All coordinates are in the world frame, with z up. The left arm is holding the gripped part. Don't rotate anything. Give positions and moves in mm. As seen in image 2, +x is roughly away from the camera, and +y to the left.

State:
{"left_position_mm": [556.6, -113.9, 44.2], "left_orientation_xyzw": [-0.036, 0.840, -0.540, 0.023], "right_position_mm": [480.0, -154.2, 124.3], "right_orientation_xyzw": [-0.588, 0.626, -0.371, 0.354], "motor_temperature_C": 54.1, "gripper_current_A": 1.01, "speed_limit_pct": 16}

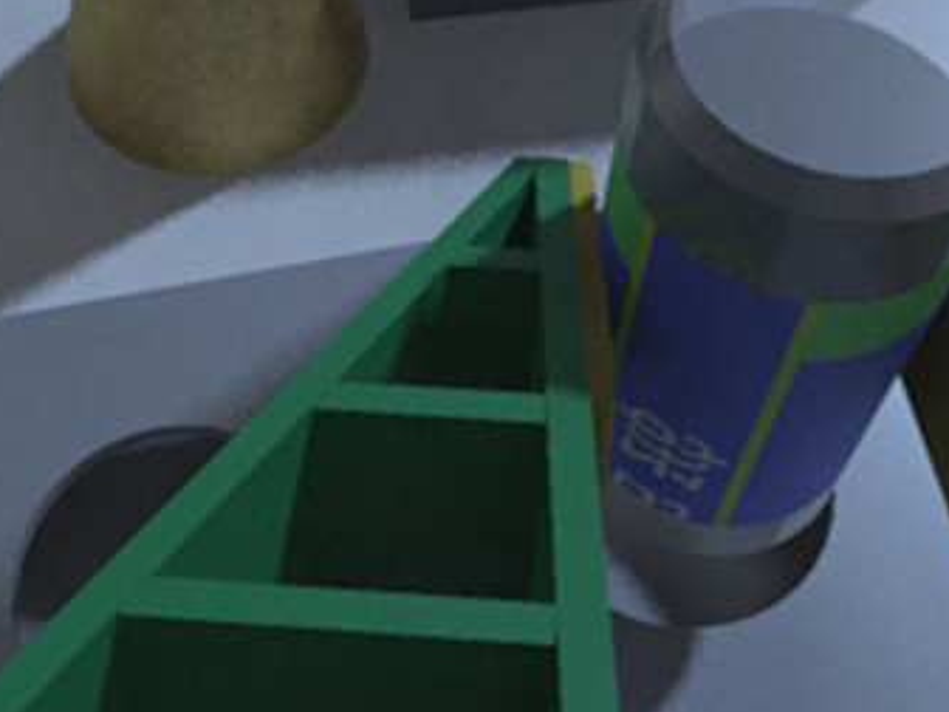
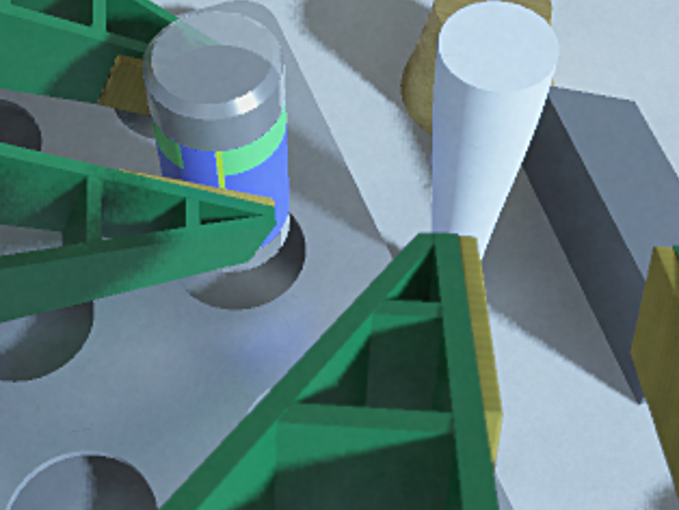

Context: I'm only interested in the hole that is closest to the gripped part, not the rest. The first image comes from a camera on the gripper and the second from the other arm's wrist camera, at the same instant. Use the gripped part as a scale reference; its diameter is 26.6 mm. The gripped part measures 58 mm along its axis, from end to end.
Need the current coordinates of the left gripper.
[556.6, -113.9, 44.2]
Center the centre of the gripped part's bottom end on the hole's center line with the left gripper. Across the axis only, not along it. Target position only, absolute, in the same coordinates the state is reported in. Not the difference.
[557.2, -114.6, 44.2]
